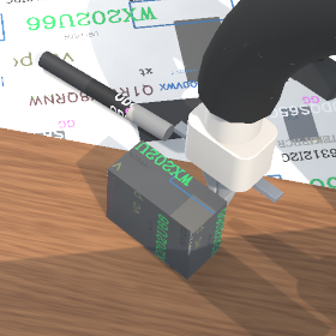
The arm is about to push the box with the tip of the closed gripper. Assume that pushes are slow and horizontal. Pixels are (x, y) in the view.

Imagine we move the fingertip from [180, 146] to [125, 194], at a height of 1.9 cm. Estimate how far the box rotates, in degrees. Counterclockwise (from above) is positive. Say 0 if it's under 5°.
33
